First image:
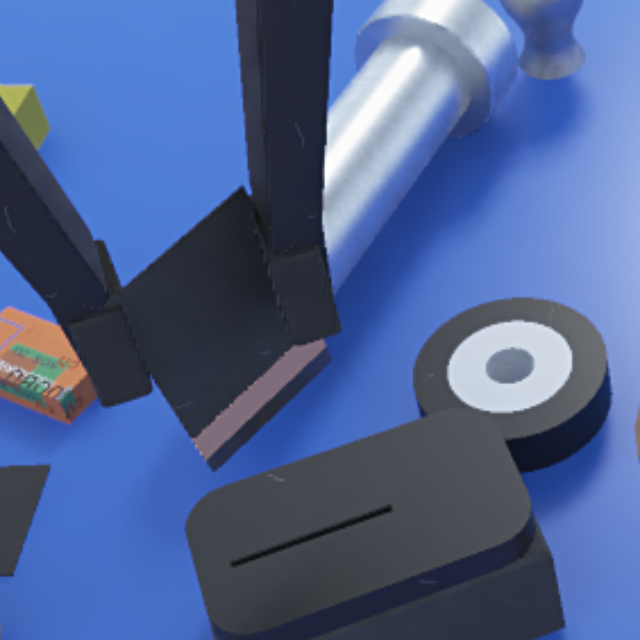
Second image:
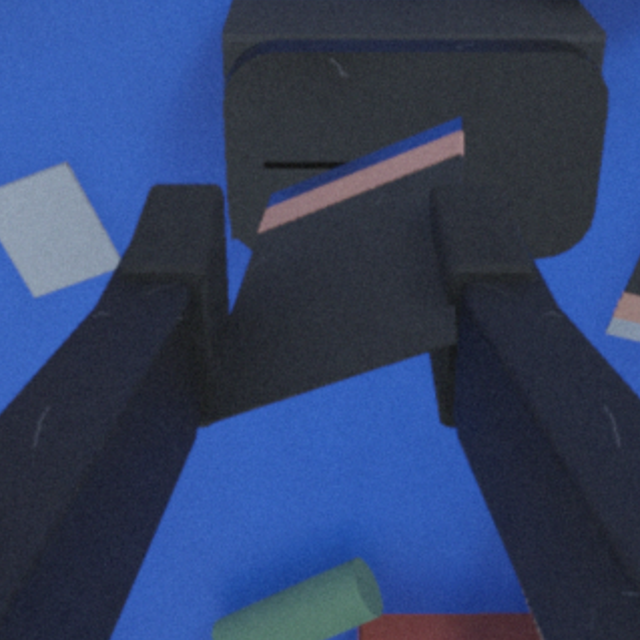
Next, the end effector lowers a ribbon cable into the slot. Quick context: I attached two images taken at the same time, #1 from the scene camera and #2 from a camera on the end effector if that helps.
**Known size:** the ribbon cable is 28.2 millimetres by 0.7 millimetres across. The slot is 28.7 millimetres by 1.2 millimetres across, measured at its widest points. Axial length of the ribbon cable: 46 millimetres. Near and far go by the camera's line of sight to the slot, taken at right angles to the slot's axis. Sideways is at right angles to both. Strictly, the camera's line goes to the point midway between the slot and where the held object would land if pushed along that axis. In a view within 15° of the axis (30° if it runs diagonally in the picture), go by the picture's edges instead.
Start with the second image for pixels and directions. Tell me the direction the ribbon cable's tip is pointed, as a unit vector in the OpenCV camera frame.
[0.13, -0.50, 0.86]
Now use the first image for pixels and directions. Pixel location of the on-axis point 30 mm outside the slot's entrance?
[275, 423]
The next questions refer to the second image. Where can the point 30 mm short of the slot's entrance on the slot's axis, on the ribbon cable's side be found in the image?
[363, 261]
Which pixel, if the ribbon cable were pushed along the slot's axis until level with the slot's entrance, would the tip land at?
[359, 102]
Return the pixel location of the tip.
[364, 158]
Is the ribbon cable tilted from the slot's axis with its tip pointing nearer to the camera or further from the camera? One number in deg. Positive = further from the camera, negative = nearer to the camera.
-4
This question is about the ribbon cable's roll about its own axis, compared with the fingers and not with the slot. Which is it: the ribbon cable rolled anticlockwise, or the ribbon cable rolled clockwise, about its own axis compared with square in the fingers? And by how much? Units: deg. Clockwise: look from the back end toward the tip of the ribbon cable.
28° anticlockwise
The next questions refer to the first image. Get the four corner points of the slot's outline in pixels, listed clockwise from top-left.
[230, 561], [389, 505], [391, 510], [232, 566]
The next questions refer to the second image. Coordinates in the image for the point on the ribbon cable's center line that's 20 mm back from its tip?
[347, 238]
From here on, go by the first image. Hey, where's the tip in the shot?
[273, 414]
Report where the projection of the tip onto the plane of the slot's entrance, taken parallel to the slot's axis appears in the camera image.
[299, 492]
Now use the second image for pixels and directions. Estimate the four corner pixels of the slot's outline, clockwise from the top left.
[264, 162], [449, 162], [449, 170], [264, 170]
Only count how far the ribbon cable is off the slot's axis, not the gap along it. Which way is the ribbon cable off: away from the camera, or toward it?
toward
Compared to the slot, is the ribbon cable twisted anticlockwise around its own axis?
yes
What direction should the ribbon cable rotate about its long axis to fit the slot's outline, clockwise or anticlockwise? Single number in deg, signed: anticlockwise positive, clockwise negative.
-28
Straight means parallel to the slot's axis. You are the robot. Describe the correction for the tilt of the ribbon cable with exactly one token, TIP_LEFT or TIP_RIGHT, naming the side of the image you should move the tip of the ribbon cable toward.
TIP_LEFT
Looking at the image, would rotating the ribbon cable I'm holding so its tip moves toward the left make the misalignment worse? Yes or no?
No
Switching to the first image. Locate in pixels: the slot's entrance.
[312, 535]
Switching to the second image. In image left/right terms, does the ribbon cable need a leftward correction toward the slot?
Yes
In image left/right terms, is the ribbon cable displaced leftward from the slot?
No
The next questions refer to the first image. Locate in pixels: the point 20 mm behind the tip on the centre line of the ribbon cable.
[234, 345]
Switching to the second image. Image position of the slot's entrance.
[357, 166]
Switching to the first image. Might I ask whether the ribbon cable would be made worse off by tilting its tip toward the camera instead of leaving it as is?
No
